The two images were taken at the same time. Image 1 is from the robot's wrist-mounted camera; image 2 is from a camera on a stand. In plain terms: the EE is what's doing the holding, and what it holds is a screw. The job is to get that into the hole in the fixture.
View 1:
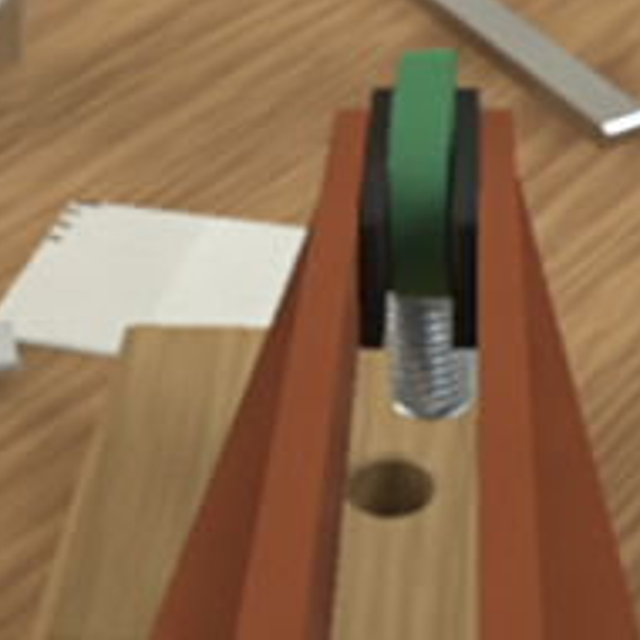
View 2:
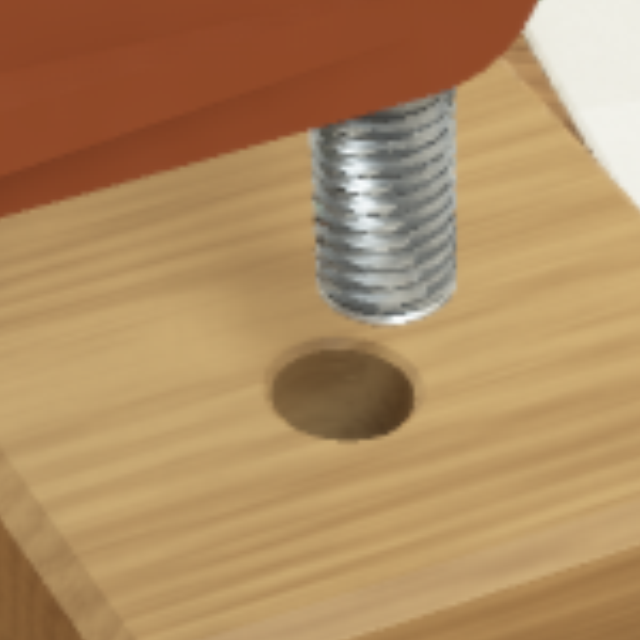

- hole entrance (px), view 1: x=391, y=484
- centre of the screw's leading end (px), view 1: x=432, y=394
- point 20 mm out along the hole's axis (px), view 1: x=389, y=305
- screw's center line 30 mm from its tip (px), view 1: x=422, y=122
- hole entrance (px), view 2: x=343, y=388
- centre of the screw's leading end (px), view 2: x=386, y=284
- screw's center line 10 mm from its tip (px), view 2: x=383, y=139
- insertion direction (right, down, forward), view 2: [-0.05, 0.81, 0.58]
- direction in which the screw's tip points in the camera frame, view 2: [0.02, 0.81, 0.59]
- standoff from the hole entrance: 10.4 mm
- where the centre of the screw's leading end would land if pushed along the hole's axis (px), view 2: x=376, y=428
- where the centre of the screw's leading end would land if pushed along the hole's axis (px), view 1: x=432, y=484
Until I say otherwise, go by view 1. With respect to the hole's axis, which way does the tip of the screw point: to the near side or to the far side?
far side
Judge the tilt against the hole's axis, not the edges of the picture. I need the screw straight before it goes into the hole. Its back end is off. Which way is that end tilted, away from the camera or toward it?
Toward the camera.
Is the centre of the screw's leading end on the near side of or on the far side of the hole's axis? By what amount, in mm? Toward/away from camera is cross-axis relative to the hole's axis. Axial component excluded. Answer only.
near side, 0.2 mm
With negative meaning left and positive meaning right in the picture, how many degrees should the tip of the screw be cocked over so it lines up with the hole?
-2°
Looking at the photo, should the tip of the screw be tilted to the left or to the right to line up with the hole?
To the left.
